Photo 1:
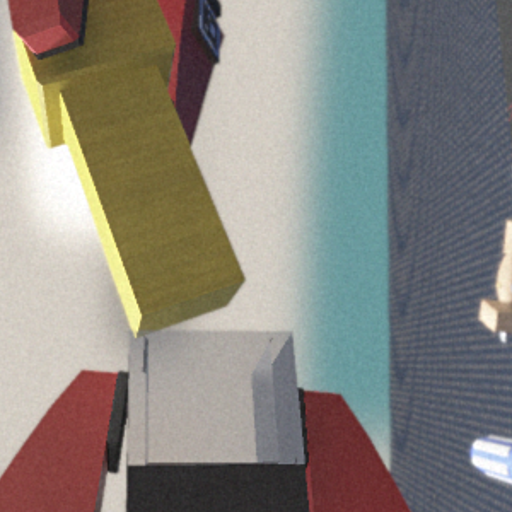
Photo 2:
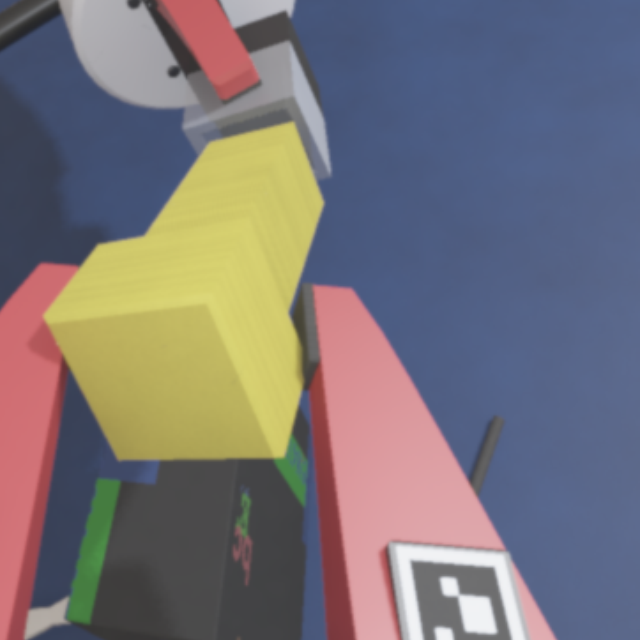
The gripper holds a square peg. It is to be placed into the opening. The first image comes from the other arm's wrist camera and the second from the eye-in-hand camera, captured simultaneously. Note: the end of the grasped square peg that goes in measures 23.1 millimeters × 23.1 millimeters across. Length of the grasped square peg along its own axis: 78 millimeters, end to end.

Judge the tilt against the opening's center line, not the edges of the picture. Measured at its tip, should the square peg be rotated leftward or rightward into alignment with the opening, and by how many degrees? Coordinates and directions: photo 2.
Leftward, 14°

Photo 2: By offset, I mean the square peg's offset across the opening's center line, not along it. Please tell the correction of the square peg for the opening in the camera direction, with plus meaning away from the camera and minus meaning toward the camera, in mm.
+3.6 mm

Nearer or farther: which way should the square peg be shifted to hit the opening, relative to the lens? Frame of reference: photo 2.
Farther

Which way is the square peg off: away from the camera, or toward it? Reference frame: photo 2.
toward

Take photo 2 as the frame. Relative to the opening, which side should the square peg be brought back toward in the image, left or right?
Left

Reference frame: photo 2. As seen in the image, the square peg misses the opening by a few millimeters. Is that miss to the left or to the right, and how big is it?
To the right, 1.8 mm

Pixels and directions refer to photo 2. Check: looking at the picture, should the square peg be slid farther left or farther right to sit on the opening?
Farther left

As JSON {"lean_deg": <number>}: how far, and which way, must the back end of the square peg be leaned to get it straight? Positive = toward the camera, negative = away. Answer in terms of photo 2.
{"lean_deg": -17}

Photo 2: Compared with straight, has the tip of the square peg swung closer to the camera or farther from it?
farther

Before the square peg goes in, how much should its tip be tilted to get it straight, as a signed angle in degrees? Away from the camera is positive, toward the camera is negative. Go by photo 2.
-17°

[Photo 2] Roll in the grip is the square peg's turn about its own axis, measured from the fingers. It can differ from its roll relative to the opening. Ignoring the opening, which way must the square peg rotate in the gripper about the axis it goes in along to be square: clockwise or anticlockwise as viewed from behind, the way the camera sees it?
clockwise

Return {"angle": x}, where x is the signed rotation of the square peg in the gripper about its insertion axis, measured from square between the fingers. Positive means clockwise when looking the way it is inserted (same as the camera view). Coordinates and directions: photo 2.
{"angle": -28}

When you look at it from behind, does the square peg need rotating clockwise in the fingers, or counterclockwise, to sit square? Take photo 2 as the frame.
clockwise
